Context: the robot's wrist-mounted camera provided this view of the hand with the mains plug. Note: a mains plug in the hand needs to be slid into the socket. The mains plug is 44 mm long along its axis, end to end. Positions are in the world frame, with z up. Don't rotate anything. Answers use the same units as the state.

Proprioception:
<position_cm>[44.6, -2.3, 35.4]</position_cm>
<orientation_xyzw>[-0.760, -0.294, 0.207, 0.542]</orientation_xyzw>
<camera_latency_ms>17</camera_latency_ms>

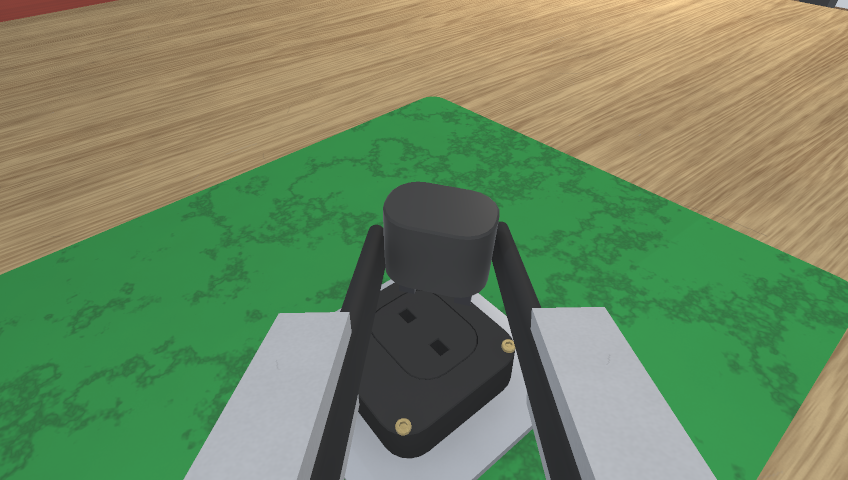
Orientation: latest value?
[-0.760, -0.294, 0.207, 0.542]
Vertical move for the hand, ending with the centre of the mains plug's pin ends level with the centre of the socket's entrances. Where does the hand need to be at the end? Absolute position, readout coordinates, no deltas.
[44.6, -2.3, 32.9]
